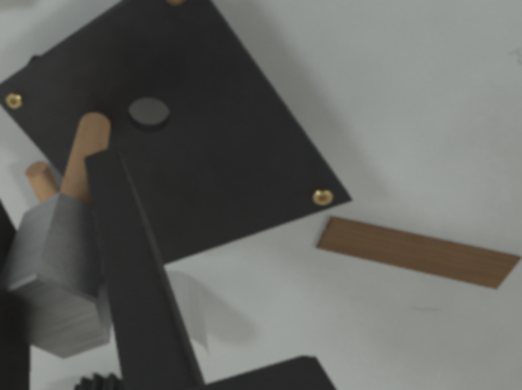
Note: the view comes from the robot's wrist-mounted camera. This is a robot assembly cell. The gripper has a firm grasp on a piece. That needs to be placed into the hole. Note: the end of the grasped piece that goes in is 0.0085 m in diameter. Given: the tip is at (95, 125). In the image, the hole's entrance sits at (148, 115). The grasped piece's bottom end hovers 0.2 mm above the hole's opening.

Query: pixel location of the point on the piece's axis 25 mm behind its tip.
(80, 188)
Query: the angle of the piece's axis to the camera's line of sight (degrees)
35
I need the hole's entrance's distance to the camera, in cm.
11.6 cm
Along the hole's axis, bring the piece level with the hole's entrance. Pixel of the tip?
(95, 125)
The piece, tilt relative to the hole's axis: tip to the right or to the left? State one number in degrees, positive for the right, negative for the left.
0
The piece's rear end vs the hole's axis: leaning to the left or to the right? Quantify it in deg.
0°
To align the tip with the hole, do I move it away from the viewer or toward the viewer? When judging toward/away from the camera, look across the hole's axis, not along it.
toward
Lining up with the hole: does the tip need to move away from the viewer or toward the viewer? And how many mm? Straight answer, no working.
5.8 mm toward
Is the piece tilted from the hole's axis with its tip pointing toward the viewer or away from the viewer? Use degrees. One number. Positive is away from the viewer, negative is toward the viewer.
0
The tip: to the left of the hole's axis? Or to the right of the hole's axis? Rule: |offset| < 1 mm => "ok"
left
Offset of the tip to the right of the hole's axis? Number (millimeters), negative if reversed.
-13.9
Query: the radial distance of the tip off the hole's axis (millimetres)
15.1
